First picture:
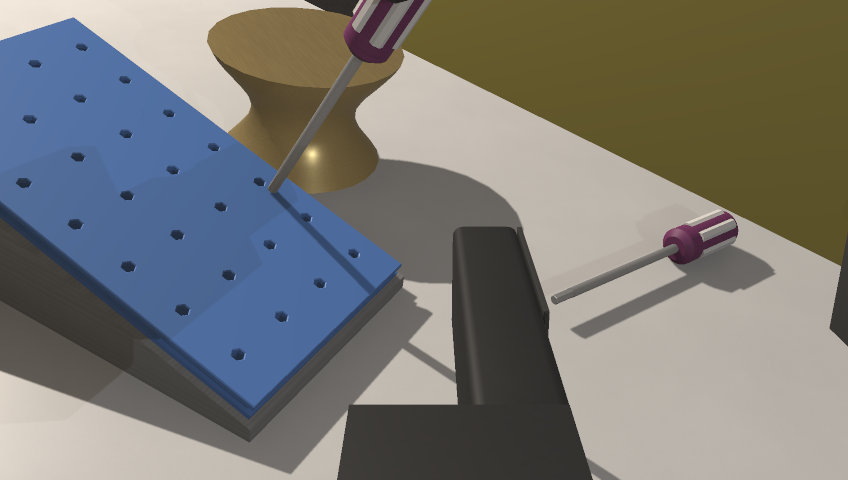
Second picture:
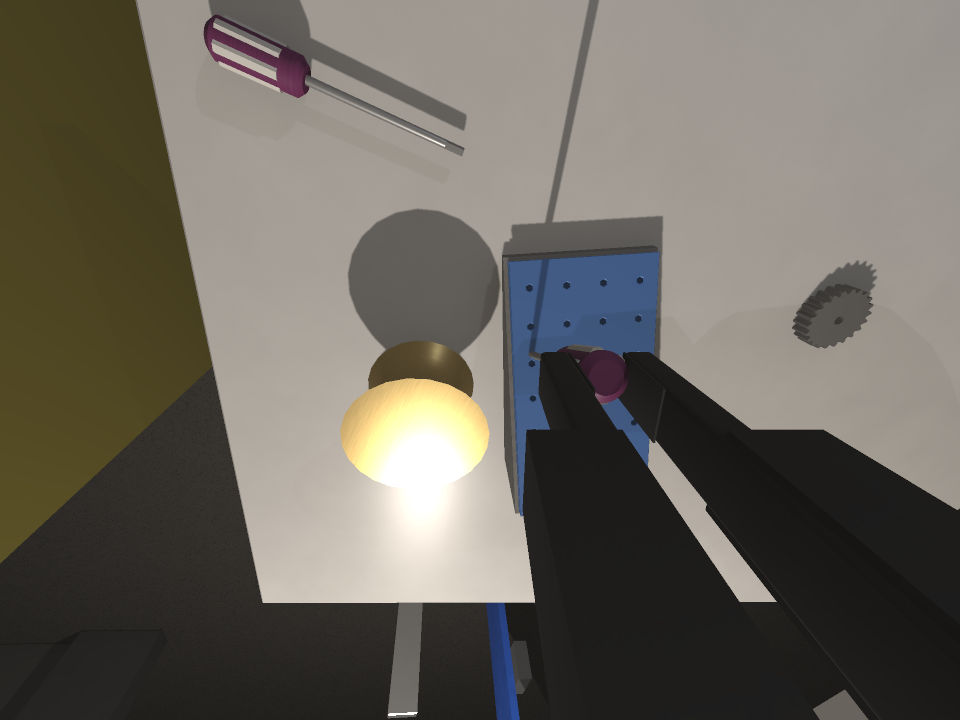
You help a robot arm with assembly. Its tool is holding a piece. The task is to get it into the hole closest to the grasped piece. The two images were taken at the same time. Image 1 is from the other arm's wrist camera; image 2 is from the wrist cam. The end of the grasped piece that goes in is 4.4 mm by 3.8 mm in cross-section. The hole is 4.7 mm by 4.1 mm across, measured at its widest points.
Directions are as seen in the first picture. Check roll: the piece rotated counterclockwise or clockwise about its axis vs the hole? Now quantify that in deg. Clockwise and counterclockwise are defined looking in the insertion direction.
Hard to tell from this view: probably between 15.0 deg clockwise and 19.0 deg counterclockwise. A closer look or another angle would help.
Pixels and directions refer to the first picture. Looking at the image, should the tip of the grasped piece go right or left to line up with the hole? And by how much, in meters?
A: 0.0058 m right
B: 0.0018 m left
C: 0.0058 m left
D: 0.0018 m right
C
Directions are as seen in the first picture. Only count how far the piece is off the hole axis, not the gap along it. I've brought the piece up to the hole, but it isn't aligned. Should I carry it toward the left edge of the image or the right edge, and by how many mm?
The left edge, 5.8 mm
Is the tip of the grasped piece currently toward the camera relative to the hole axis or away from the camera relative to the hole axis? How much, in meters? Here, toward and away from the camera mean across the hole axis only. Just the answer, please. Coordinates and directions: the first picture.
Toward, 0.0026 m
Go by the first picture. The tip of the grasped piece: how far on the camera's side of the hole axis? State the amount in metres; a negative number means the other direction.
0.0026
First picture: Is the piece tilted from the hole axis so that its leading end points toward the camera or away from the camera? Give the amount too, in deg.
Away, 4.1 deg
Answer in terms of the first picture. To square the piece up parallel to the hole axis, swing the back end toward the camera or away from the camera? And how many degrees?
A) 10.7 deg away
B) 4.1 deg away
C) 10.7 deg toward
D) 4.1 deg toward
B
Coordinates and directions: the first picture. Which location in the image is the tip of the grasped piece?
[272, 189]
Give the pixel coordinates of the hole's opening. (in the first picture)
[259, 181]
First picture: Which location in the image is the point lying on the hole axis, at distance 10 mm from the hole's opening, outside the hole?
[266, 164]
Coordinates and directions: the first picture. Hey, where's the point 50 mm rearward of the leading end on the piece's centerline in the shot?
[324, 108]
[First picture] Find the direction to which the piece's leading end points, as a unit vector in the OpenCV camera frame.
[-0.51, 0.56, 0.66]
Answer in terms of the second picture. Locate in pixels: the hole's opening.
[531, 363]
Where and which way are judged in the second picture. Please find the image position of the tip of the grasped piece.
[531, 354]
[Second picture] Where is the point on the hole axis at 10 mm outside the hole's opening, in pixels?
[535, 367]
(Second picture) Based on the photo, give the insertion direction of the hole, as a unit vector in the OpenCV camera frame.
[-0.08, -0.24, 0.97]
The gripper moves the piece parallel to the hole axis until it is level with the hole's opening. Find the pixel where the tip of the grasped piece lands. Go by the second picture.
[531, 354]
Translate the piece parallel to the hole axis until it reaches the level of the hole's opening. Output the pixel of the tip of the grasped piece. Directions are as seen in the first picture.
[271, 190]
